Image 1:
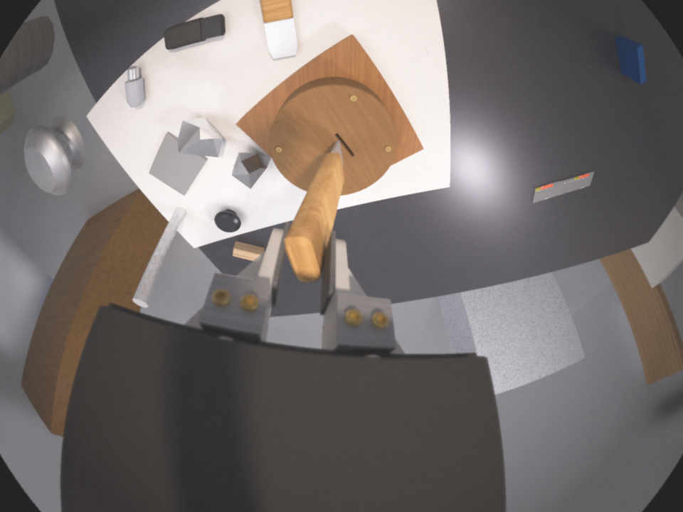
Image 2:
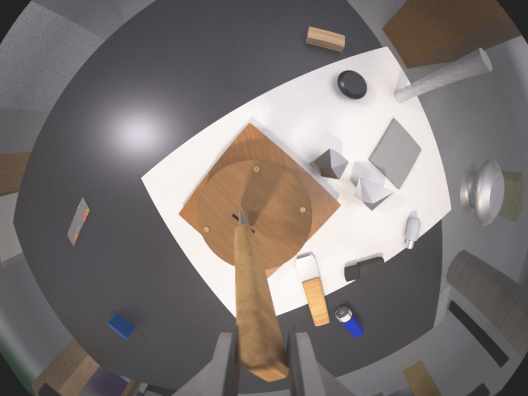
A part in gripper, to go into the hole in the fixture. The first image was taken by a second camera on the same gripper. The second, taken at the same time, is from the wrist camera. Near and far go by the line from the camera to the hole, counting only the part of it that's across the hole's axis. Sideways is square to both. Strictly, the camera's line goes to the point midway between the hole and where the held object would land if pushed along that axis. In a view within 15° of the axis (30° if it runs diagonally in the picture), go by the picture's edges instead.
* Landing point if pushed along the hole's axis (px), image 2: (245, 218)
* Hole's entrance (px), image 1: (344, 145)
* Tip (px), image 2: (245, 218)
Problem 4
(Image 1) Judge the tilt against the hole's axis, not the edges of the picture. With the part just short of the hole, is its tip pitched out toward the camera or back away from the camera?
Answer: Back away from the camera
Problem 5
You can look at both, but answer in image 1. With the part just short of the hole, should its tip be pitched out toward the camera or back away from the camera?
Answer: Out toward the camera
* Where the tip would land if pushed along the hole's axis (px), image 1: (340, 150)
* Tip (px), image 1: (340, 152)
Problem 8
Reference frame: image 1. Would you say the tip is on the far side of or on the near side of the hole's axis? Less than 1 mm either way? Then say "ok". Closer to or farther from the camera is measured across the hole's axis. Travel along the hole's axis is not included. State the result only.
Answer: Far side
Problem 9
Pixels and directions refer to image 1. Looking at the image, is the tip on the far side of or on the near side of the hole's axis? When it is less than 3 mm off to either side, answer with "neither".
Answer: Far side
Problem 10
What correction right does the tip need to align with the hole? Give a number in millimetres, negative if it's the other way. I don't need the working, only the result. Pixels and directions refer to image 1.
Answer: 3.5
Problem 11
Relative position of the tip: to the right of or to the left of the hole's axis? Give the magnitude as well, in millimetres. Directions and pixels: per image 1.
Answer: Left, 3.5 mm
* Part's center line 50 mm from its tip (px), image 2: (249, 252)
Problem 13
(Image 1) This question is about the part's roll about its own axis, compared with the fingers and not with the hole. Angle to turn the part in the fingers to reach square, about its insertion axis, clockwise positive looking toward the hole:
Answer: +23°
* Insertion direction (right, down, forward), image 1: [-0.04, -0.79, 0.61]
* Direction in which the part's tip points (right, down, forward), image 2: [-0.14, -0.29, 0.95]
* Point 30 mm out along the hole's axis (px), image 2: (236, 237)
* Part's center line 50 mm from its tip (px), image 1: (331, 178)
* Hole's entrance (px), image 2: (243, 223)
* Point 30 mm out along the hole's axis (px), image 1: (347, 164)
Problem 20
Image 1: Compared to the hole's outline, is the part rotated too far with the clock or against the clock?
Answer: with
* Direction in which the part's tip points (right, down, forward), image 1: [0.12, -0.68, 0.72]
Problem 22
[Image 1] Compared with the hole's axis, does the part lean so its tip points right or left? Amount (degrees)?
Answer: Right, 8°
